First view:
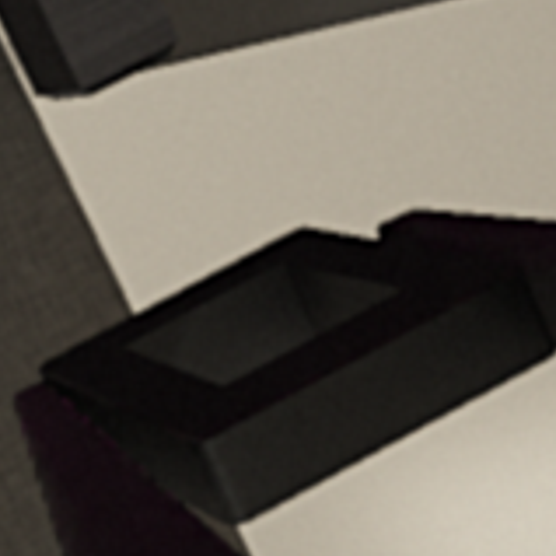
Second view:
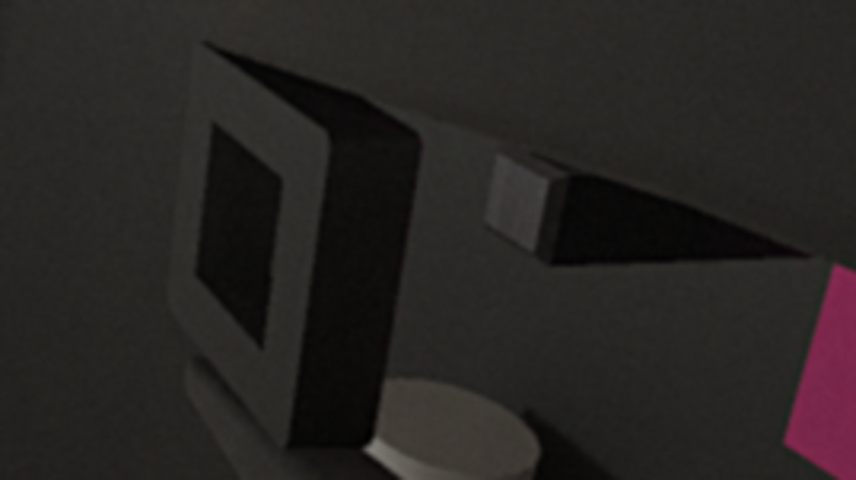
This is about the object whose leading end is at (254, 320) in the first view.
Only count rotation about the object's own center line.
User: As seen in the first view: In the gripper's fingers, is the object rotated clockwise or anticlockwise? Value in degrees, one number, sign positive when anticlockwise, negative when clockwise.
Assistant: 8

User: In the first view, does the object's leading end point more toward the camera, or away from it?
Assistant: toward
